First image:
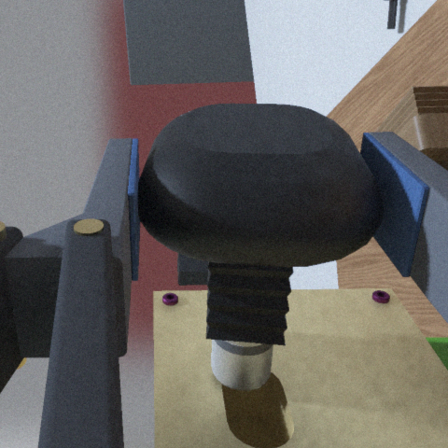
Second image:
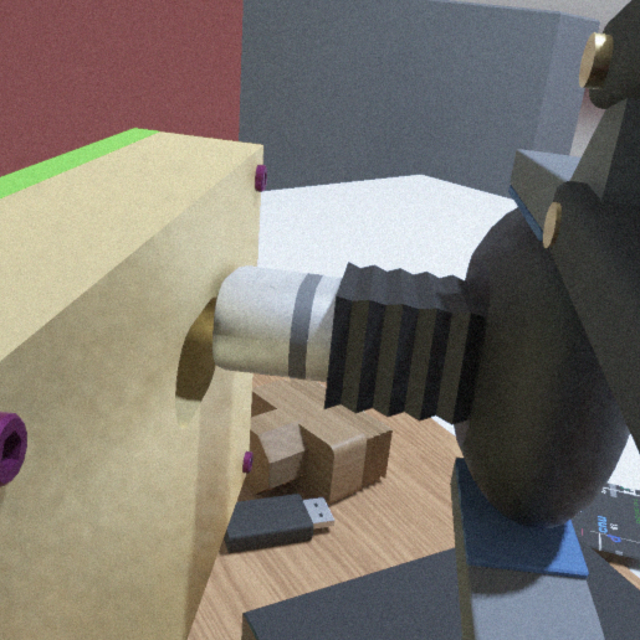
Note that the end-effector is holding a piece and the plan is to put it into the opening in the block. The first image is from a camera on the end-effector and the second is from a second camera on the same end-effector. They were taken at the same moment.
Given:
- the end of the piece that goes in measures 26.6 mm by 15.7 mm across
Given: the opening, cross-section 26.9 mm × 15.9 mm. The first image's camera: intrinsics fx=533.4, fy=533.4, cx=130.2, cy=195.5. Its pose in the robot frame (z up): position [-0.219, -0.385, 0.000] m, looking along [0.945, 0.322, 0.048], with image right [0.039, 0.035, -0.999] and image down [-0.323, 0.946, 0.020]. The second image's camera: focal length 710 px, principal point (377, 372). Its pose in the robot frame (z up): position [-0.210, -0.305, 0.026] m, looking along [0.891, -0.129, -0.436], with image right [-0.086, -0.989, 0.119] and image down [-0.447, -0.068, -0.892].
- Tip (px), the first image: (240, 356)
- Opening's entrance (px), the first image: (255, 403)
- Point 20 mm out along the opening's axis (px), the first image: (261, 341)
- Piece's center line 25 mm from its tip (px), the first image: (245, 281)
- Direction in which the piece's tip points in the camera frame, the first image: [0.04, 0.90, 0.43]
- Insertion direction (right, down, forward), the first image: [0.04, 0.90, 0.43]
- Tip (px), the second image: (229, 314)
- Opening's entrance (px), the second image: (200, 359)
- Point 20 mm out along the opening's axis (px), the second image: (327, 375)
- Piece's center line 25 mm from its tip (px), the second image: (371, 332)
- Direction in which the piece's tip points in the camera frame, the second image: [-0.99, -0.12, -0.02]
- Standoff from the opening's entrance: 1.1 mm
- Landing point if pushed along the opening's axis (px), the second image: (223, 314)
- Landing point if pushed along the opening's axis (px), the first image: (240, 359)

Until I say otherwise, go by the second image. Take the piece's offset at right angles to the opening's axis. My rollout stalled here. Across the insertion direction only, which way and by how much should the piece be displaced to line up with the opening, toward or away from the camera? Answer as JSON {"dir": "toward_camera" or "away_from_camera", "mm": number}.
{"dir": "toward_camera", "mm": 13.7}

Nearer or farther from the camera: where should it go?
nearer

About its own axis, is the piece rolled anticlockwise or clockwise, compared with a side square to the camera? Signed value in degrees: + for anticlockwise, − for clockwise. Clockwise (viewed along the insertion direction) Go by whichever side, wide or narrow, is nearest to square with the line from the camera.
14.9

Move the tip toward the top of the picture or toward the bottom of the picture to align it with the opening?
Down

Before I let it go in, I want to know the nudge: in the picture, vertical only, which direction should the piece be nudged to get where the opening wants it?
Down

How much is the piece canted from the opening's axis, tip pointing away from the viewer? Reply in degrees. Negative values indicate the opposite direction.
0.0

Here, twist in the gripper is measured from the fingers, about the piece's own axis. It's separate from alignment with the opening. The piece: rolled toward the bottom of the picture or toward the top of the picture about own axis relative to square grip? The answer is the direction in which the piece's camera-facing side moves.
Up

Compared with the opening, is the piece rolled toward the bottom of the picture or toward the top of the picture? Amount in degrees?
7.8 degrees up

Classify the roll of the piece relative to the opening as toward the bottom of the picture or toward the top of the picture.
Up
